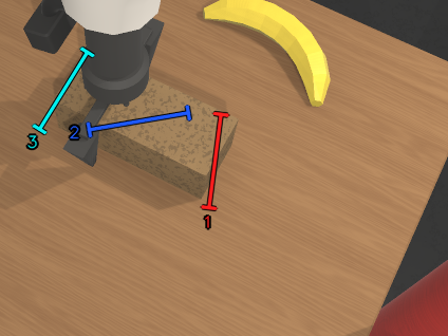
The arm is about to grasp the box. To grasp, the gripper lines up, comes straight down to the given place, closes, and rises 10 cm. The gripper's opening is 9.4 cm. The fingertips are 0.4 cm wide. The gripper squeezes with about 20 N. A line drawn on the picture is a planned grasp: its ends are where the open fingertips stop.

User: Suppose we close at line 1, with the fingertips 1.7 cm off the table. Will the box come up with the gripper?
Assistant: No
